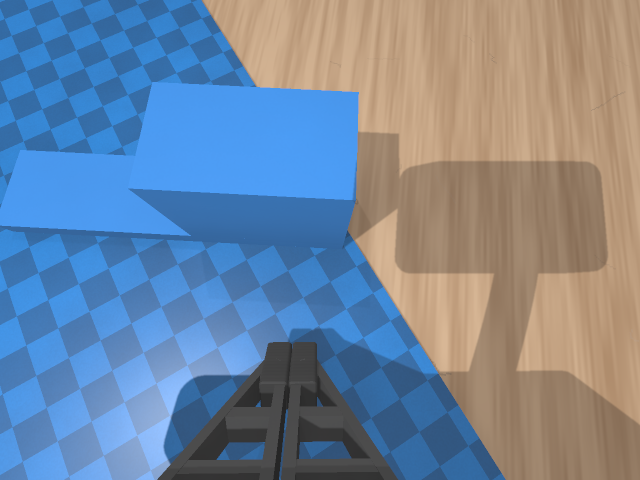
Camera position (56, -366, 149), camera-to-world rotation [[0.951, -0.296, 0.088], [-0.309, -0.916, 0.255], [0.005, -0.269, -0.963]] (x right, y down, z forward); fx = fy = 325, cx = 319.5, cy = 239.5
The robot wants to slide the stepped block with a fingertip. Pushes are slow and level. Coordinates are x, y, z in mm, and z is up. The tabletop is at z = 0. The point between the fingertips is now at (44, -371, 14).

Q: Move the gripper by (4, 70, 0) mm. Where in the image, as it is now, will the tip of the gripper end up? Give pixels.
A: (256, 192)

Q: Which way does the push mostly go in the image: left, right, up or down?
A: up

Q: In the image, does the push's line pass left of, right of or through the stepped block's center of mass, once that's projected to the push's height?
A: Right of it

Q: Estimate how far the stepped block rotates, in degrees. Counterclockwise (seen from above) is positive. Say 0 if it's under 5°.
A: 8

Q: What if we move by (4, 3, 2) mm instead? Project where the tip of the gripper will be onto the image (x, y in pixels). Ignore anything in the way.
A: (299, 342)

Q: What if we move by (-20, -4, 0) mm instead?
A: (244, 382)

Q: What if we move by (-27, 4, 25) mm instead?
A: (199, 377)

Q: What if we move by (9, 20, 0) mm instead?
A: (299, 298)
